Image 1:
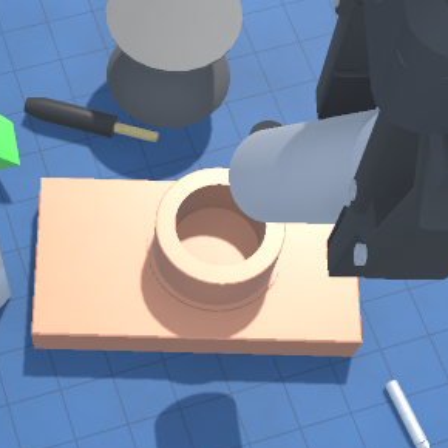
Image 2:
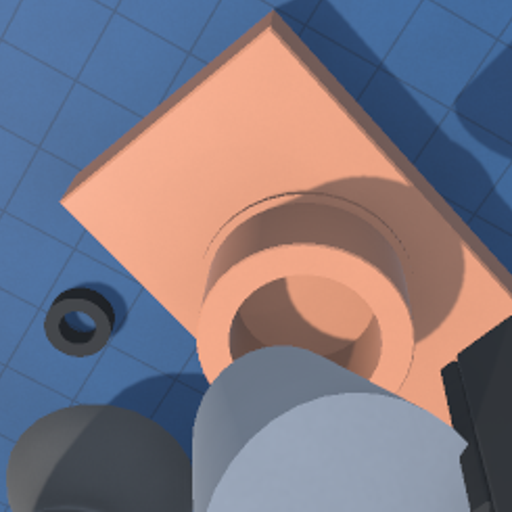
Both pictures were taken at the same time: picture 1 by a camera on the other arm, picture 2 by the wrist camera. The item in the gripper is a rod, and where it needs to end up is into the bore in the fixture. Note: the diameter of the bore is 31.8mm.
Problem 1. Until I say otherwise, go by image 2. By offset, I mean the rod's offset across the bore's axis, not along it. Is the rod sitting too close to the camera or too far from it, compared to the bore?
Too close
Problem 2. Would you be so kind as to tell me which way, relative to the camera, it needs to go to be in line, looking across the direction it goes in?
Away from the camera
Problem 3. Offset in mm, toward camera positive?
11.0 mm
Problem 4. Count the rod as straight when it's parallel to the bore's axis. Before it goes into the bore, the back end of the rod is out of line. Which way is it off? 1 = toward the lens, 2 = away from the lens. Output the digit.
1
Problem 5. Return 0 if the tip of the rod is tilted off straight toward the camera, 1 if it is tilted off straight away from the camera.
1
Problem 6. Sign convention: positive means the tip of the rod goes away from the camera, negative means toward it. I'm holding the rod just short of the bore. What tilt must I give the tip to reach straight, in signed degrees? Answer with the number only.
-32
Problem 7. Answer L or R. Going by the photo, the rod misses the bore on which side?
L
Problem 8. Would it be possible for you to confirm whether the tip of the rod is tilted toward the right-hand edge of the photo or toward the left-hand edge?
It is tilted toward the left-hand edge.
